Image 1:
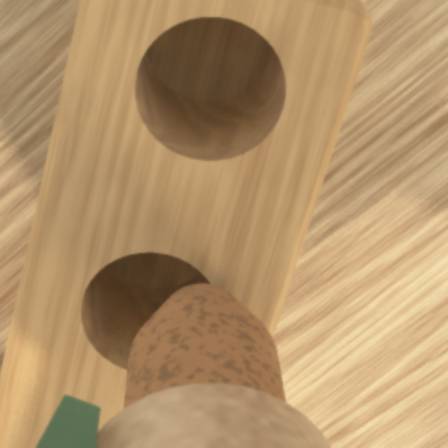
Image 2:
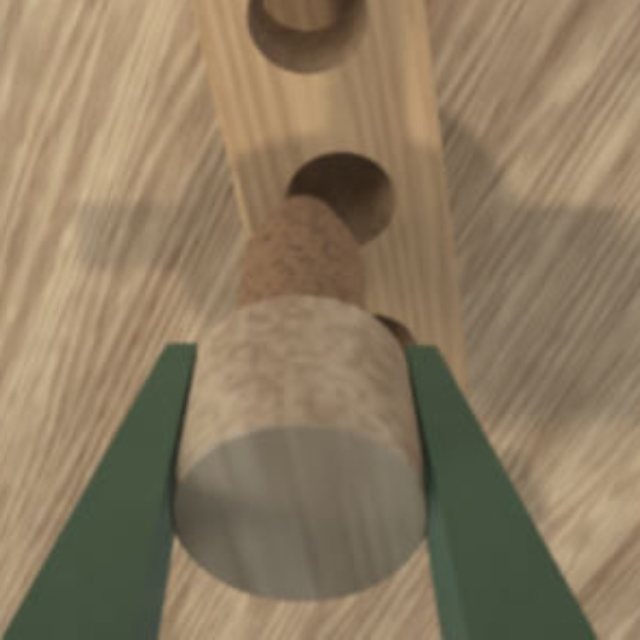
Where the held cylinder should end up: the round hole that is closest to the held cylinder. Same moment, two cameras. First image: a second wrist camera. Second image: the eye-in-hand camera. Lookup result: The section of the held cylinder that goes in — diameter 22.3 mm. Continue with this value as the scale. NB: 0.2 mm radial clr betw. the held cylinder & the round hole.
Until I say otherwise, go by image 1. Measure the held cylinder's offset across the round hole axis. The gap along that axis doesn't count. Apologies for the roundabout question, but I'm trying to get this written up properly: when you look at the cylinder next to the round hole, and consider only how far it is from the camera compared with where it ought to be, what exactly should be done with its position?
Move it farther from the camera

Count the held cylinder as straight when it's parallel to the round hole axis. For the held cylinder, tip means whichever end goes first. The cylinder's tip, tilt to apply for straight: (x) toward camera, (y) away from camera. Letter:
x

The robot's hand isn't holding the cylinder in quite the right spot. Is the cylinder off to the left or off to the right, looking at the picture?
It's off to the right.
